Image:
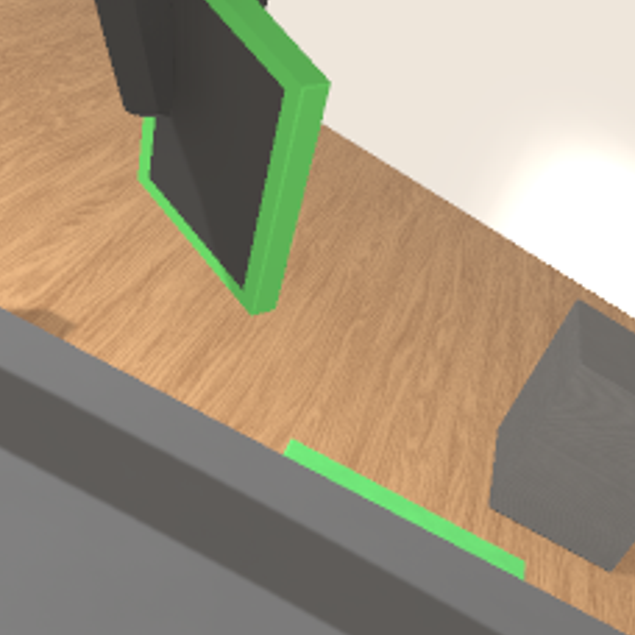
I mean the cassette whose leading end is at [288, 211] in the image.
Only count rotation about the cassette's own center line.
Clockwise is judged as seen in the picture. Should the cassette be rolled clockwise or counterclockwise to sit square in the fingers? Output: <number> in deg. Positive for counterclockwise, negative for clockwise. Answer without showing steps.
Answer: -17.5

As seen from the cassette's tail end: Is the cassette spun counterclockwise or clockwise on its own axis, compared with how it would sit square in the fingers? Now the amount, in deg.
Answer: Clockwise, 17.5°

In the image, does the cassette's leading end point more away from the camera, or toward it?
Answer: Toward
